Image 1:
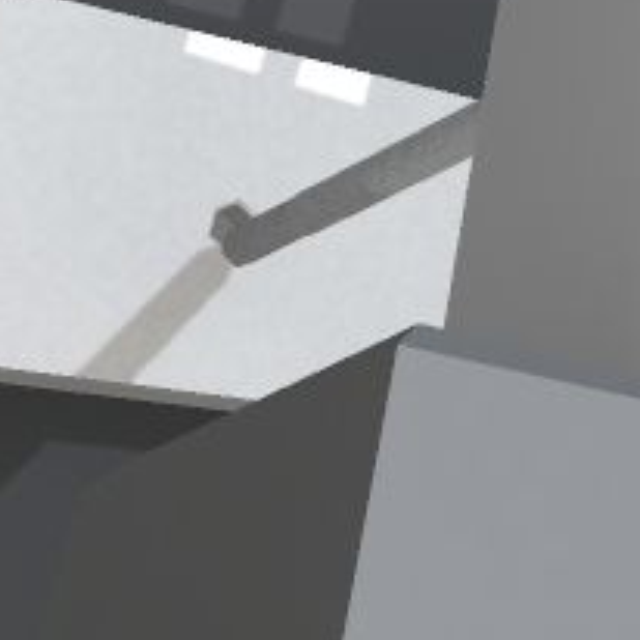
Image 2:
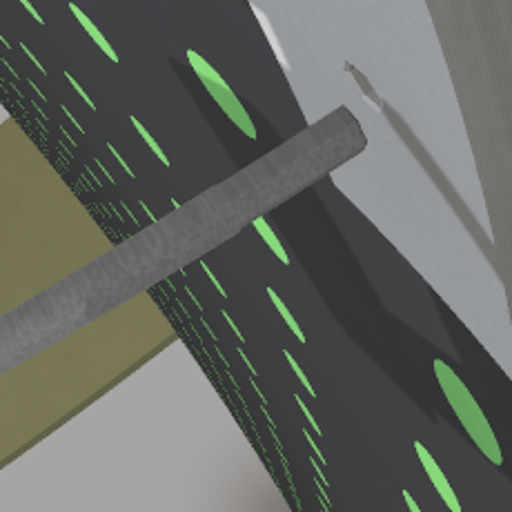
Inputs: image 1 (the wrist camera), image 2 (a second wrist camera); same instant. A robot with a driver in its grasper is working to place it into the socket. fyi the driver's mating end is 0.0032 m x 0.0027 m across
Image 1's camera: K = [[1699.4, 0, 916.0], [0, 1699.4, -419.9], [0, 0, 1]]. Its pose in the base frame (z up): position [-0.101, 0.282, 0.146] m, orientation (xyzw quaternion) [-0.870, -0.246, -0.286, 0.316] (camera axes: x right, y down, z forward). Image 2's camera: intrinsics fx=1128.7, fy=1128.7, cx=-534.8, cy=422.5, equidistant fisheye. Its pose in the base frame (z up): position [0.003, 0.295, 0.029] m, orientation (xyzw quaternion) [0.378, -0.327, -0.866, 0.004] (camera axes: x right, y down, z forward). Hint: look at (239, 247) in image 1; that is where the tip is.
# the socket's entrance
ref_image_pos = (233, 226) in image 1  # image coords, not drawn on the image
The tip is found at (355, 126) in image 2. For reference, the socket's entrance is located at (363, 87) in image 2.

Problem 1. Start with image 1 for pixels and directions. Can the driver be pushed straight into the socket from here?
Not yet. Swing the driver's rear end 3° toward the bottom of the picture and 6° nearer to the camera, pivoting on its tip. Turn it 3° anticlockwise, as seen from its rear end. Move the driver 1.6 mm toward the top of the picture and 1.0 mm further from the camera. Then slide it straight in.
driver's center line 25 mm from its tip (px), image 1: (419, 156)
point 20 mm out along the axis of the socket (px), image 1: (347, 178)
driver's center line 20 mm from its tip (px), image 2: (92, 290)
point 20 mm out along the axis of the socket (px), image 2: (129, 281)
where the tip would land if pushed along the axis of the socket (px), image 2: (381, 103)
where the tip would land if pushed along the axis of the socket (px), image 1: (227, 252)
